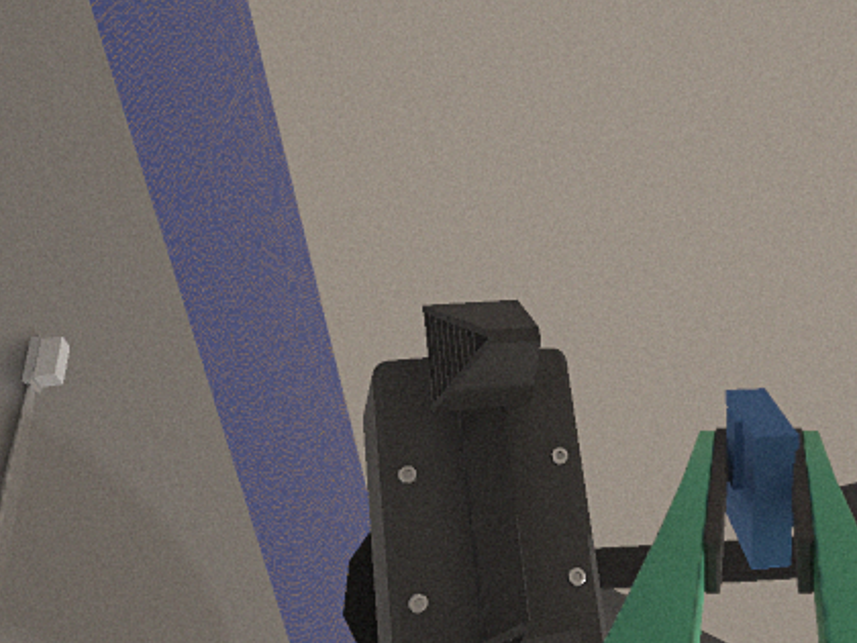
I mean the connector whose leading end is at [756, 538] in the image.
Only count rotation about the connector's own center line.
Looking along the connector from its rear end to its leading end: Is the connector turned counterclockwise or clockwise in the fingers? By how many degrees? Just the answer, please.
13° counterclockwise
